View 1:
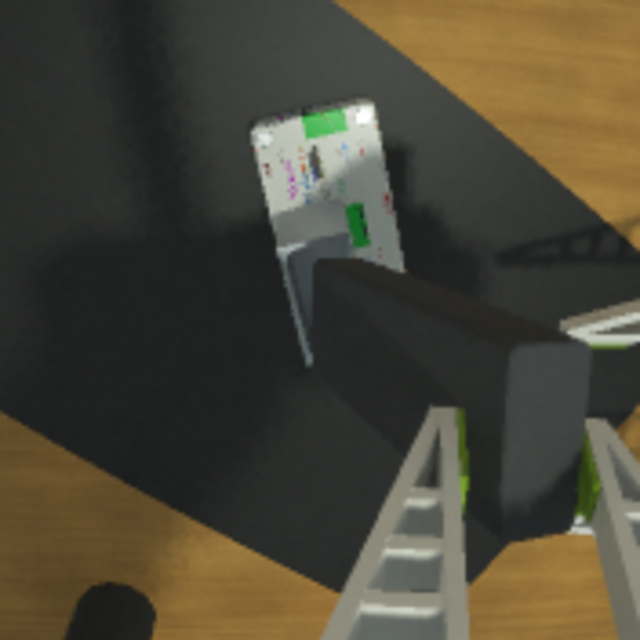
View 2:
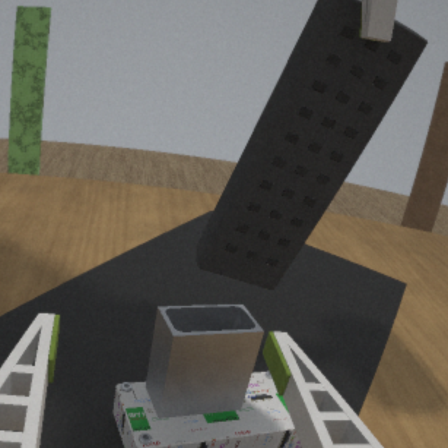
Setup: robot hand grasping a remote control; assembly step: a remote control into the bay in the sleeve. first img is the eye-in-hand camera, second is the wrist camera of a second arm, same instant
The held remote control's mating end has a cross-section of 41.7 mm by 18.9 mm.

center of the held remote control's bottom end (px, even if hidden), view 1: [338, 317]
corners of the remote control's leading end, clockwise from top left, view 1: [314, 260], [363, 258], [361, 372], [313, 376]
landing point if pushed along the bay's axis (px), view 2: [222, 322]
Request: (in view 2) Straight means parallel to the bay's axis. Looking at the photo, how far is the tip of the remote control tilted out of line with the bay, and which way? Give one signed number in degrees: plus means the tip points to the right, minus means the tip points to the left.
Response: -14°
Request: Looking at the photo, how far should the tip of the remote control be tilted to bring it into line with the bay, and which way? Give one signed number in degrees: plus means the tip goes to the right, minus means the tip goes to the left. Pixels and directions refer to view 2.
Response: 14°
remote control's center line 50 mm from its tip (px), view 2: [281, 187]
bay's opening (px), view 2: [211, 318]
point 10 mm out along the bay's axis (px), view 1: [327, 310]
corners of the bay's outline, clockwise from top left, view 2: [163, 308], [241, 306], [258, 328], [176, 332]
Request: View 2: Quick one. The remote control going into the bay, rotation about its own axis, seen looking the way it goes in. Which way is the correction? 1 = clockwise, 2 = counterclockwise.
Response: 2
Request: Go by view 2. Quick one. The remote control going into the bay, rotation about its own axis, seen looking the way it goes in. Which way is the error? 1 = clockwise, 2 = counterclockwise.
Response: 1
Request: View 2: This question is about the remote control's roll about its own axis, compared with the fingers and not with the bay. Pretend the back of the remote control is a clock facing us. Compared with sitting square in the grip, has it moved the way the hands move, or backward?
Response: It has moved backward, 3°.
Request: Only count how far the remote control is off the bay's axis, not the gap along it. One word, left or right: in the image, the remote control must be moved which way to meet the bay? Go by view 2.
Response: left
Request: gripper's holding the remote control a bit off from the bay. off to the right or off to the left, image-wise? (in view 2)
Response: to the right
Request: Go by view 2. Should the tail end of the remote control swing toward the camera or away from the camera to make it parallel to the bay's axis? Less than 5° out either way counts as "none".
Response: away
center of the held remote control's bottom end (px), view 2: [235, 267]
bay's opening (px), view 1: [326, 300]
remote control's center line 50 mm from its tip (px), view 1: [389, 348]
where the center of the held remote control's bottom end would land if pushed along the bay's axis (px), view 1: [335, 286]
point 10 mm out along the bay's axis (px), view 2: [214, 301]
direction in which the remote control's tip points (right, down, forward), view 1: [-0.46, -0.30, 0.83]
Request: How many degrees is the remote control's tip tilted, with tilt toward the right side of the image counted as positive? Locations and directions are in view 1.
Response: -16°
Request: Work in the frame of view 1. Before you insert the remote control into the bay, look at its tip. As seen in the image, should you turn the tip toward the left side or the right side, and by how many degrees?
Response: The right side, 16 degrees
